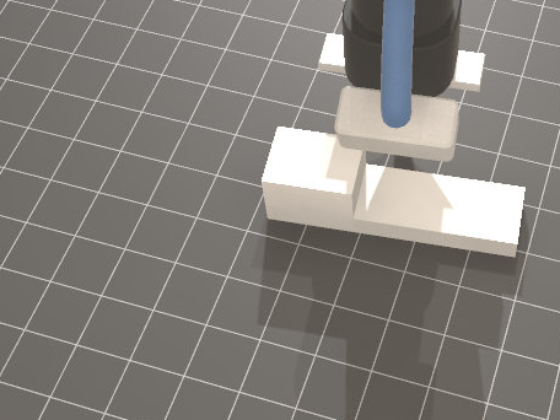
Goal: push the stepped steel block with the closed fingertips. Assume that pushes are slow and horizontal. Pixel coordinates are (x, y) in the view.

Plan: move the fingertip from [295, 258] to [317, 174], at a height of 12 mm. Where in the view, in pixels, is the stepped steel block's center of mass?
[365, 191]

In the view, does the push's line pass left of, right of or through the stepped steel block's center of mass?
Left of it

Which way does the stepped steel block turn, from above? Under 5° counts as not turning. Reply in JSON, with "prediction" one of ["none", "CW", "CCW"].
{"prediction": "CW"}
